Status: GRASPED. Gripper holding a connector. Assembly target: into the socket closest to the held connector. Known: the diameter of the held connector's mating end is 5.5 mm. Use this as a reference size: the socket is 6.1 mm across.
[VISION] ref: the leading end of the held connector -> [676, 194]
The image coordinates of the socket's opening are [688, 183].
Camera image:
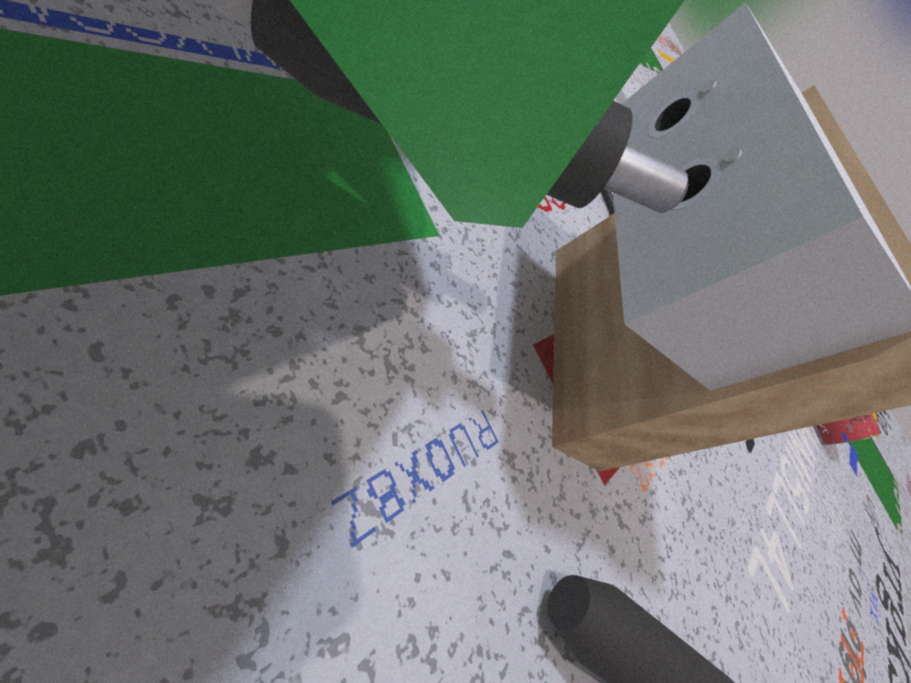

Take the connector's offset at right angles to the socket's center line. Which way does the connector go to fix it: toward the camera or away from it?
Away from the camera, 5.7 mm.
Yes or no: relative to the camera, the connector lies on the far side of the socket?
No
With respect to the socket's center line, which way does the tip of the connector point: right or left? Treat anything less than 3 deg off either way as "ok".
right
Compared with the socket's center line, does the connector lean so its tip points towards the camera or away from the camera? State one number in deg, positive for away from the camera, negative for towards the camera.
-6
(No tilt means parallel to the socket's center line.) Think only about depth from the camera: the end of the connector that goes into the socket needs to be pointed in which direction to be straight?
Away from the camera
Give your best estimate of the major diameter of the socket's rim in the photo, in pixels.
51 px
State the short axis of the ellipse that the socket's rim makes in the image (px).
26 px
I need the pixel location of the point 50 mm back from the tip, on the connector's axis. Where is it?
[272, 9]
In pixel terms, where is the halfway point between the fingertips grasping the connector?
[498, 165]
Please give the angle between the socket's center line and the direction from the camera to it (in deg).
54 deg
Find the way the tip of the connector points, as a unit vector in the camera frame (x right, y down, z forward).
[0.93, 0.32, 0.20]
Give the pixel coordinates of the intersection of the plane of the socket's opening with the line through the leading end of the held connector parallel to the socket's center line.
[694, 213]
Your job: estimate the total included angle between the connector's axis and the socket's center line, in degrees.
19 deg
